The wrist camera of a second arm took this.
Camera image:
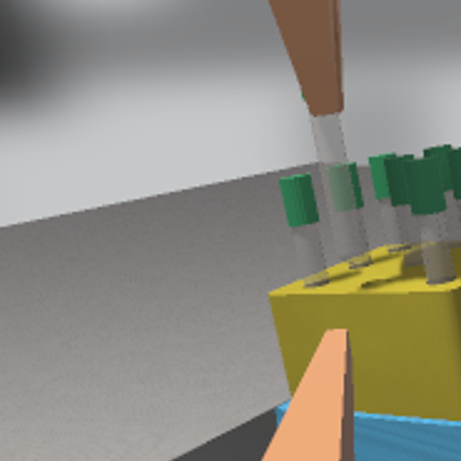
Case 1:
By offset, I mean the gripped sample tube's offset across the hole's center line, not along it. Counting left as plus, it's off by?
5.4 mm
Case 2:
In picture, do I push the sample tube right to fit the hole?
Yes
